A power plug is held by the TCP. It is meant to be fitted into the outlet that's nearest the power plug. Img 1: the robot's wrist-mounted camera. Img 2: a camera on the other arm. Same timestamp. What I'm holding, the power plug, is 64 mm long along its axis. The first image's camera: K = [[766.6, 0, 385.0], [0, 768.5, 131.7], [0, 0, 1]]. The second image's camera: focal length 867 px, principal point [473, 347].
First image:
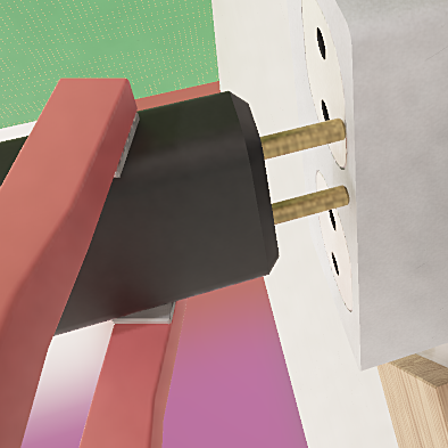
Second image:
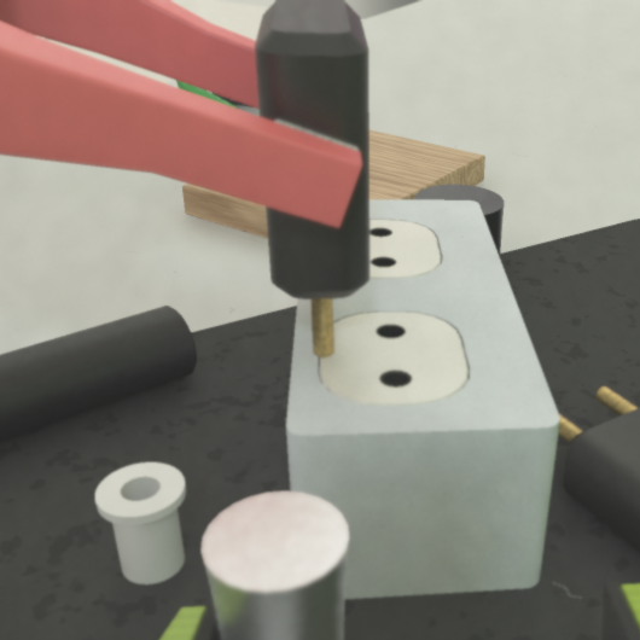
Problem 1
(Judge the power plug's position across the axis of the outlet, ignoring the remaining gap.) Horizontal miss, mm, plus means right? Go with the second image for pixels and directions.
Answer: -14.5 mm

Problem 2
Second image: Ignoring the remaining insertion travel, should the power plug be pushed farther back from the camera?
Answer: No.

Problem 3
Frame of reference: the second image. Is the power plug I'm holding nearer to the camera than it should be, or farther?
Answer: It's farther than it should be.

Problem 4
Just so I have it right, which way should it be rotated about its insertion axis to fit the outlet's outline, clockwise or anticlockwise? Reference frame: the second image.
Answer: Clockwise
